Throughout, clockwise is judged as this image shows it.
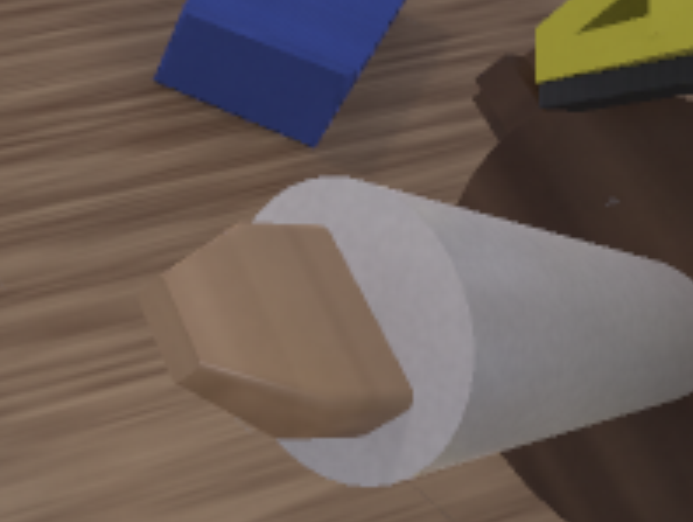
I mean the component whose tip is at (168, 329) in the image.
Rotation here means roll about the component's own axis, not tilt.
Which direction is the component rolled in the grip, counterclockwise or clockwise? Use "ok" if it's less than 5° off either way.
Counterclockwise
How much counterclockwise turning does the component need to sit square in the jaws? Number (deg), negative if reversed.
-31
